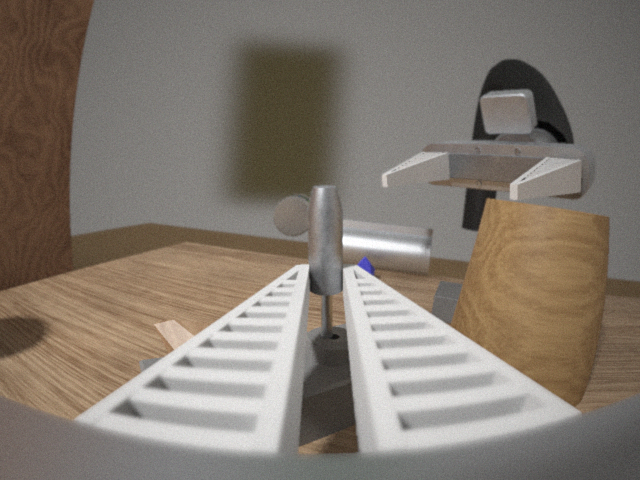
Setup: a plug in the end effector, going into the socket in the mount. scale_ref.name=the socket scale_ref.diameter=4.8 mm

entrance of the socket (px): (333, 336)
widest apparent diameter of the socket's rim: 14 px
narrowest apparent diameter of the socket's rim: 6 px
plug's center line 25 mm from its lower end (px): (325, 268)
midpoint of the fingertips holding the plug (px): (326, 275)
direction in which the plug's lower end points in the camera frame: [0.02, 0.97, 0.25]
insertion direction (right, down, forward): [-0.07, 0.98, 0.17]
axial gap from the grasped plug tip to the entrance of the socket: 0.0003 m
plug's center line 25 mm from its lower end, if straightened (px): (332, 266)
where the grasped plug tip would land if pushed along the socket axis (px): (326, 337)

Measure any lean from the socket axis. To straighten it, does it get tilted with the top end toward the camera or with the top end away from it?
Top away

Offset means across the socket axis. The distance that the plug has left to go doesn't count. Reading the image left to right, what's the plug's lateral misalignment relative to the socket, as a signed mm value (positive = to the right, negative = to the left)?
-2.1 mm

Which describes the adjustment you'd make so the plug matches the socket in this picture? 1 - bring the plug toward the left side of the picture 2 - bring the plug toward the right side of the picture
2

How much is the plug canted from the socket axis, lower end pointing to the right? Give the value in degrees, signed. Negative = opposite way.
5

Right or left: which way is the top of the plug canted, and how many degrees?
Left, 5 degrees

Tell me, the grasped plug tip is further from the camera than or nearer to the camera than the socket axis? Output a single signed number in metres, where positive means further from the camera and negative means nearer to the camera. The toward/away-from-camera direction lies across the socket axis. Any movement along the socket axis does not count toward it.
-0.0011
